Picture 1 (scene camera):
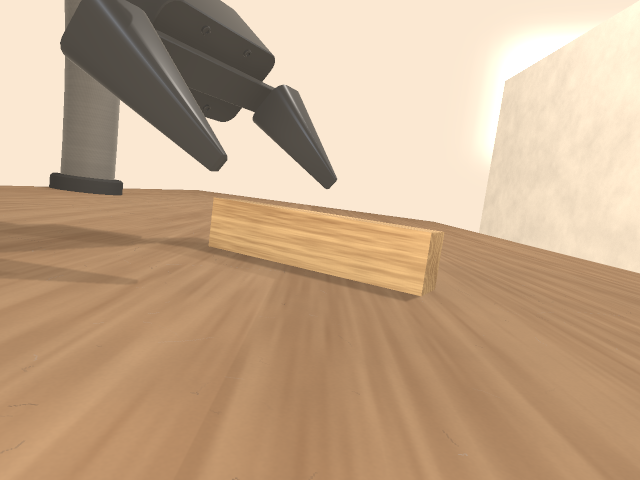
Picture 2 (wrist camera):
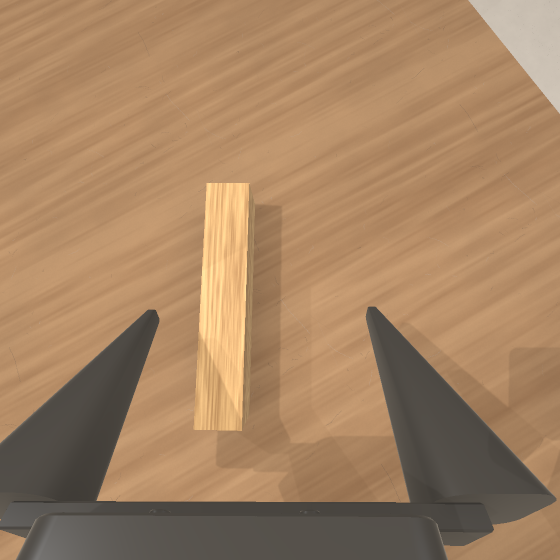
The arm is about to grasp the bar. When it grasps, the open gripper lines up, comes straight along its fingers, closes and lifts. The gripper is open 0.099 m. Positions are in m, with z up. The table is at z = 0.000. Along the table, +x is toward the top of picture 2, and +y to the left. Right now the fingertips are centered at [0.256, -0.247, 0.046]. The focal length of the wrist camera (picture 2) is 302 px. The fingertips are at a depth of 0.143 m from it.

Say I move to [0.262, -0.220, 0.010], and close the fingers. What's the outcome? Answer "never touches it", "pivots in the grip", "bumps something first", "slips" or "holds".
holds

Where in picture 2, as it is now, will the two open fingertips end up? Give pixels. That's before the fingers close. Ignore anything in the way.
[140, 307] and [305, 304]

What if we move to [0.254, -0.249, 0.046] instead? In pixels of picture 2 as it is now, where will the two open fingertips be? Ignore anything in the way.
[162, 317] and [371, 315]

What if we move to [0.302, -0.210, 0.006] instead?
[133, 244] and [289, 241]

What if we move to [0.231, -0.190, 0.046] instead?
[34, 368] and [244, 366]

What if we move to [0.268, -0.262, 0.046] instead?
[190, 289] and [398, 286]

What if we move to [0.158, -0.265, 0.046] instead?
[185, 545] and [421, 546]

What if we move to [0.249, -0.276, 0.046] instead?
[218, 329] and [431, 326]

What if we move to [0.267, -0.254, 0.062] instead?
[160, 286] and [391, 283]
